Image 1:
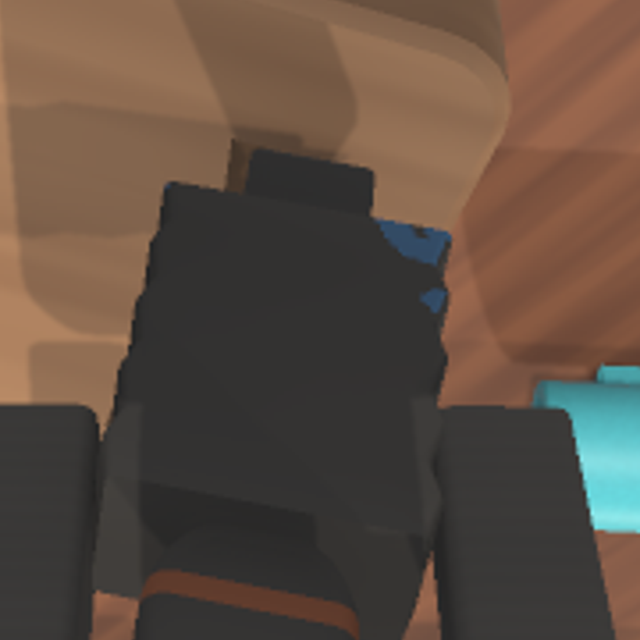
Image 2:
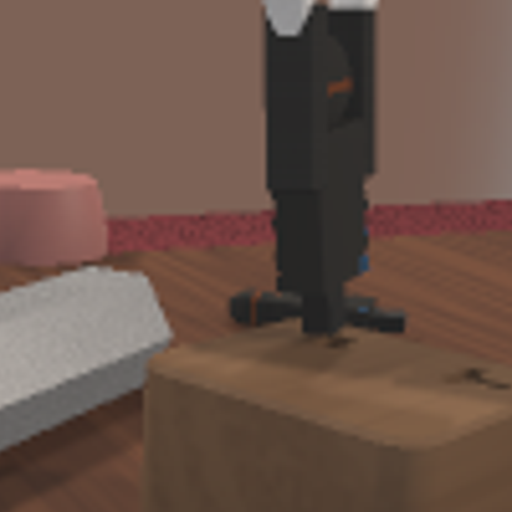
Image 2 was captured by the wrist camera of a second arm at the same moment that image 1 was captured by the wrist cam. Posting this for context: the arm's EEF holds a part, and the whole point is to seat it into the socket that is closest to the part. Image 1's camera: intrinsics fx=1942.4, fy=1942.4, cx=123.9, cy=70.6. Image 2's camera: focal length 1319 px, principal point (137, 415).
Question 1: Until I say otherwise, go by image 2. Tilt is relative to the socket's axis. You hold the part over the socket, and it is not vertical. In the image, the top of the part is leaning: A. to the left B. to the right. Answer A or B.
A

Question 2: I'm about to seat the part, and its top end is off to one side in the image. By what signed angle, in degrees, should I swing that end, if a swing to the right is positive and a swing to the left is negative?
7°

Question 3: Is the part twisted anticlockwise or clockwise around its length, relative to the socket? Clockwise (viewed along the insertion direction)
anticlockwise
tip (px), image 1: (308, 182)
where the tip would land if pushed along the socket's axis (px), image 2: (325, 338)

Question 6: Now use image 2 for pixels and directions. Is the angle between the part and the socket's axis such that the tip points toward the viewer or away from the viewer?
away
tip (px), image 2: (326, 331)
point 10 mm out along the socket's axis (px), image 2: (336, 284)
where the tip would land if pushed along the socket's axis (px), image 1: (309, 170)
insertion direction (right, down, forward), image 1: [0.08, -0.61, 0.79]
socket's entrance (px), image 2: (331, 341)

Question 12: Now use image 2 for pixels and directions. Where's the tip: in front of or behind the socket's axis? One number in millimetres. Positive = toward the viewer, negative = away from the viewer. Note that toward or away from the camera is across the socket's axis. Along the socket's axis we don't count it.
-2.0
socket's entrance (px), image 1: (285, 187)

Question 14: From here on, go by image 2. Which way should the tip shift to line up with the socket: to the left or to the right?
right

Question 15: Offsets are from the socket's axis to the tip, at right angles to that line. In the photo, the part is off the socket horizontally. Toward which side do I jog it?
The right side
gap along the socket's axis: 1.3 mm
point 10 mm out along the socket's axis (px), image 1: (282, 289)
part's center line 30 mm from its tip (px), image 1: (264, 495)
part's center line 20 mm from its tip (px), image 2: (321, 217)

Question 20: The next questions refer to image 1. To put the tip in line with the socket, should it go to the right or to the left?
left

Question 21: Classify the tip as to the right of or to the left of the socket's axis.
right
